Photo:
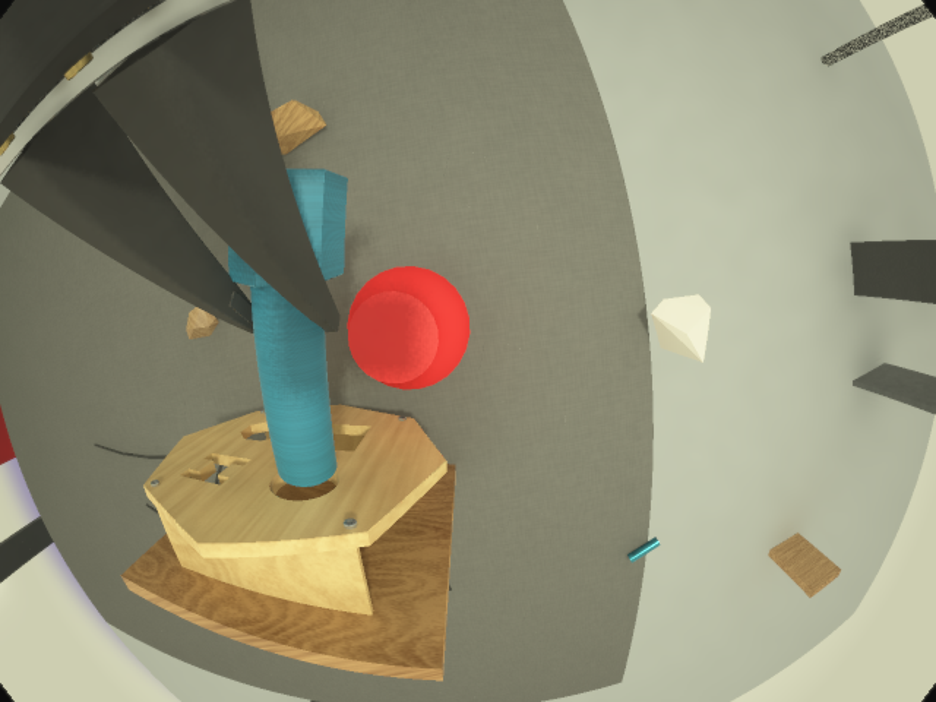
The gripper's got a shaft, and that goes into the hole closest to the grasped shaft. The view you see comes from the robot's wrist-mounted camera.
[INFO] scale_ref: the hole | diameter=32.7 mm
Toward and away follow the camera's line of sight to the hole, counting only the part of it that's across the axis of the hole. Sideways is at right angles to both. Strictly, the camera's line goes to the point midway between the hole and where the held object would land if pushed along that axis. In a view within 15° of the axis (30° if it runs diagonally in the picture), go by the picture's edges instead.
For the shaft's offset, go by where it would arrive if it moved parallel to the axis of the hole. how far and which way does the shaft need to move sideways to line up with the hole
3 mm left
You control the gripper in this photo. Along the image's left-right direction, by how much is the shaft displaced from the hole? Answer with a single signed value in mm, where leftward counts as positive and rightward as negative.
-3 mm
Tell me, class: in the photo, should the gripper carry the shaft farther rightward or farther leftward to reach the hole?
It should carry it farther leftward.
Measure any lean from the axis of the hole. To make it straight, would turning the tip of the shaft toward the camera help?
Yes
